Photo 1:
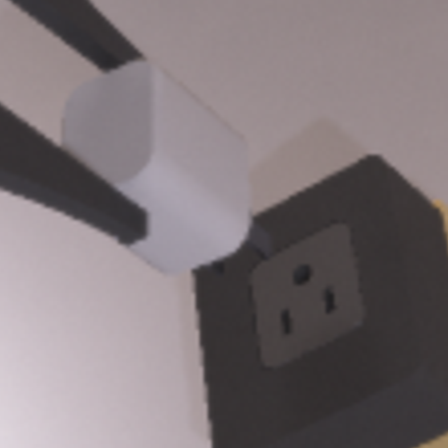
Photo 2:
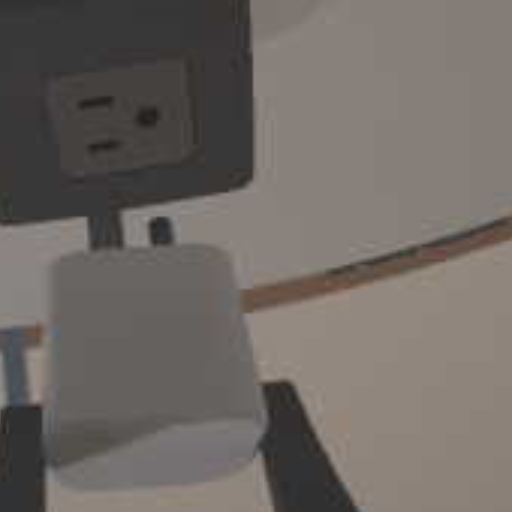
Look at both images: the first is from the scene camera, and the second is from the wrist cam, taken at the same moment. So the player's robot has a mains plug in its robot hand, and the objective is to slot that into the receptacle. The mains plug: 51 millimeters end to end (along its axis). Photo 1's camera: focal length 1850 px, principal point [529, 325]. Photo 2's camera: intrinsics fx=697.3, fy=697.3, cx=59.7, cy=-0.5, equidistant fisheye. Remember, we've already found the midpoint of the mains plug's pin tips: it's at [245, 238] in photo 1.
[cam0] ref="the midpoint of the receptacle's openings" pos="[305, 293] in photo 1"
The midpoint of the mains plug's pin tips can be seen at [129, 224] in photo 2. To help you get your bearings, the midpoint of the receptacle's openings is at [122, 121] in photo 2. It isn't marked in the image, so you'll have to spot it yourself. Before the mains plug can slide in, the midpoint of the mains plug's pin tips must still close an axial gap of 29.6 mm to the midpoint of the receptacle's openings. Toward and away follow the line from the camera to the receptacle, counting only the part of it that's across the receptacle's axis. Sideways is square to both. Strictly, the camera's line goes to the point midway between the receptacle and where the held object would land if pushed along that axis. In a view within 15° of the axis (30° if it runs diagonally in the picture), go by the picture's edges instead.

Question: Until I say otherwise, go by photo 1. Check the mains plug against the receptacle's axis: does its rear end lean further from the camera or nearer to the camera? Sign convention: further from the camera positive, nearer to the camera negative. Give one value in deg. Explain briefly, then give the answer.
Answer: Tip at [245, 238]
50 mm back along its center line: [108, 131]
If it were straight, that would be at [102, 129]
The difference has a component of 5.9 px nearer to the camera
At about 2.97 px/mm, that's 5.9 / 2.97 = 2.0 mm
Its rear end leans asin(2.0 / 50) = 2° that way, so its tip points further from the camera
So: -2
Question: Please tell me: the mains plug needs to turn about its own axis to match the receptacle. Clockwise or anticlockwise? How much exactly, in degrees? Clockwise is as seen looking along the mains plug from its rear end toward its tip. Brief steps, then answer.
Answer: Across its tip, its midline runs from [219, 248] to [271, 228]
Matched to the receptacle, that would run from [220, 251] to [271, 225]
So it's rolled about 7° clockwise
So: 7° anticlockwise
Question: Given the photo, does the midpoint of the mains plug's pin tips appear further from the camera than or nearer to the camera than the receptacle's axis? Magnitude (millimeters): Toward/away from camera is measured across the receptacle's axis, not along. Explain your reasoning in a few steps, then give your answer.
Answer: Photo 1: tip at [245, 238], receptacle at [305, 293]
Photo 2: tip at [129, 224], receptacle at [122, 121]
Let g be the gap along the axis, d the offset away from photo 1's camera, and s the offset downward in photo 1
s ≈ -1.9 mm
In photo 1 it looks 18.5 mm out along the axis: 0.71 g + 0.7 d = 18.5
In photo 2 it looks 20.5 mm out along the axis: 0.59 g - 0.44 d - 0.67 s = 20.5
Solving: g = 29.8 mm, d = -3.8 mm
So: 3.8 mm nearer
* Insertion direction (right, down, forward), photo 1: [0.48, 0.42, 0.77]
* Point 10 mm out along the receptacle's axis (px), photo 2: [127, 148]
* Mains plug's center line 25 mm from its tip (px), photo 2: [141, 327]
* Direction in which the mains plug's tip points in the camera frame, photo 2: [-0.01, -0.47, 0.88]
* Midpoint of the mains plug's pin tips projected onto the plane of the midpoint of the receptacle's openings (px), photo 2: [115, 135]
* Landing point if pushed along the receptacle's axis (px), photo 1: [318, 294]
